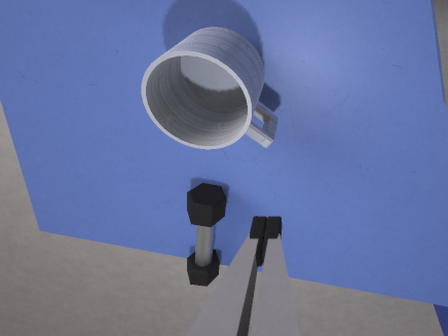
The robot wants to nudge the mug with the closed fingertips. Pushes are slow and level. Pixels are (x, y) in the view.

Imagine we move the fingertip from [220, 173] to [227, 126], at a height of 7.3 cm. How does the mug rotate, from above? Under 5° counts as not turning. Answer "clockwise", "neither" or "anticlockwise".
anticlockwise
